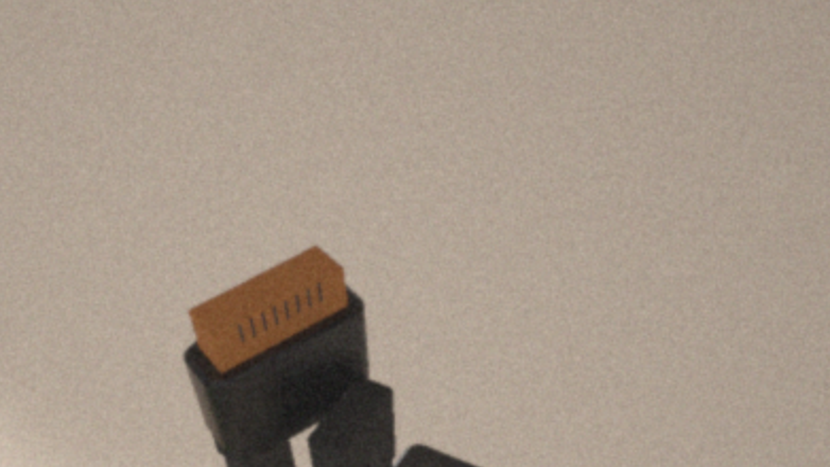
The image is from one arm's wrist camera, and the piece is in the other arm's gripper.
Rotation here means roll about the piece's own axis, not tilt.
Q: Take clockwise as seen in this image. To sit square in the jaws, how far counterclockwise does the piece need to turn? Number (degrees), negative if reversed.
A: 23

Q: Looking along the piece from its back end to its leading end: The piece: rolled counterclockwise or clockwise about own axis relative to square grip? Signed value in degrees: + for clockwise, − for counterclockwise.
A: -23

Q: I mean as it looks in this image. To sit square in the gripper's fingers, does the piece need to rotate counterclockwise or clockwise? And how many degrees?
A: Counterclockwise, 23 degrees

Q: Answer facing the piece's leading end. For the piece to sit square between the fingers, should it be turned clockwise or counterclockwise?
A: Counterclockwise
